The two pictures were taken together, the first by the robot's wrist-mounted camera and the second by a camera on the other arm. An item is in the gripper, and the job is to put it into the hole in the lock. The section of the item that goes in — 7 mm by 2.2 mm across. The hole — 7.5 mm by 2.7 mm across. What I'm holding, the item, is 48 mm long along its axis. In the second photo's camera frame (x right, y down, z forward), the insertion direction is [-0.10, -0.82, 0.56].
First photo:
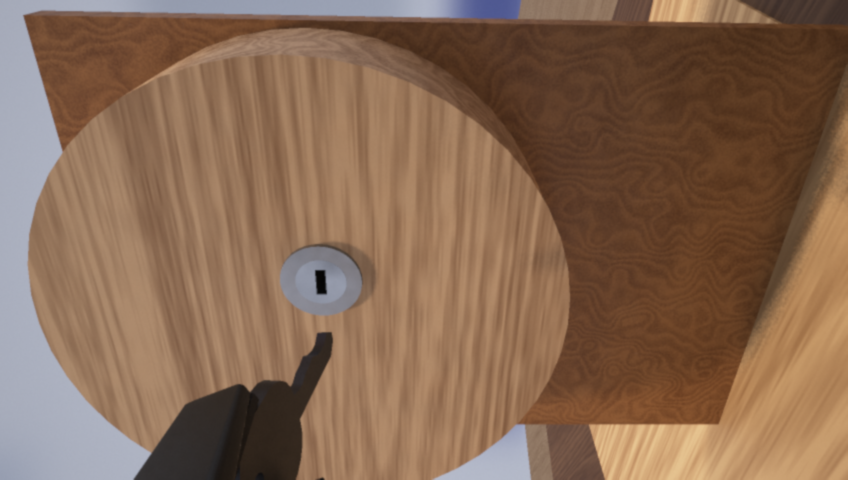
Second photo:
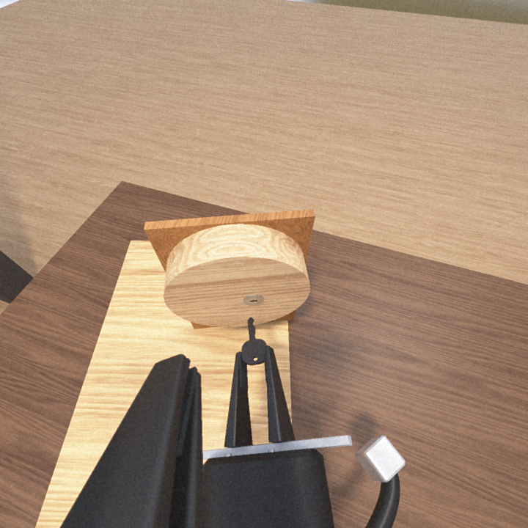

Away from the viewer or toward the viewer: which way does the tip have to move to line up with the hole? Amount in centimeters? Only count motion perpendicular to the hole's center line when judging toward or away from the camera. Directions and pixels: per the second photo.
0.35 cm toward
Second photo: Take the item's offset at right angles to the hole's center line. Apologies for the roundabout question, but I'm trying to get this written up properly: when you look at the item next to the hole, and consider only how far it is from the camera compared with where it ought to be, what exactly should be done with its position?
Move it closer to the camera
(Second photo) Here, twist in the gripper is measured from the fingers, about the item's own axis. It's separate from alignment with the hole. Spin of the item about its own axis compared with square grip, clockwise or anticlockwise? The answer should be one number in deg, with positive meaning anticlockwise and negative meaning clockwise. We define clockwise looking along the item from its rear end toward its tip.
-18
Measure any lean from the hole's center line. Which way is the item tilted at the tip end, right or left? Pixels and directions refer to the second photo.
Left
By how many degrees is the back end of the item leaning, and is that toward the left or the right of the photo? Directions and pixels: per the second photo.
2°, toward the right.
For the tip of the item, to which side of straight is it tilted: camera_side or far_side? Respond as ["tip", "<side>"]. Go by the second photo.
["tip", "far_side"]
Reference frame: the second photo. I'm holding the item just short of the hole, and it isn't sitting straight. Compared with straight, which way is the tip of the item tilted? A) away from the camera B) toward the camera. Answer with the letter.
A
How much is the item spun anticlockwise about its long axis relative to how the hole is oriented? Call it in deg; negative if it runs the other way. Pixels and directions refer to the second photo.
7
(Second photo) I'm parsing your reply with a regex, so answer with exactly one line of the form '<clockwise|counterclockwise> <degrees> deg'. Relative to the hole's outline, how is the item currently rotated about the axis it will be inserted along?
counterclockwise 7 deg
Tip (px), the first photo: (327, 335)
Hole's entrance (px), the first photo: (321, 282)
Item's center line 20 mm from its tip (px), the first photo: (297, 393)
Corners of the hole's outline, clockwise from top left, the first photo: (314, 269), (325, 269), (327, 294), (316, 294)
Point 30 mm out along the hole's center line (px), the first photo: (301, 359)
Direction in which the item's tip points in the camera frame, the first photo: [0.16, -0.45, 0.88]
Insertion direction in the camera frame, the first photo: [-0.02, -0.48, 0.88]
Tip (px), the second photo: (250, 318)
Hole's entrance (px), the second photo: (253, 300)
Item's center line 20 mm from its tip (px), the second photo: (252, 336)
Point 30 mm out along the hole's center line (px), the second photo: (256, 329)
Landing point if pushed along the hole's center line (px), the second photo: (249, 302)
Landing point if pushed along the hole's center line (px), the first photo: (335, 296)
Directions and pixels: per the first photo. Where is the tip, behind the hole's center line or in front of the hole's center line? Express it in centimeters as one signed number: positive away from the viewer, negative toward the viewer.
0.33
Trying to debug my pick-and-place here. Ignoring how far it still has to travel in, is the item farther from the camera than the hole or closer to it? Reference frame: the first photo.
Farther
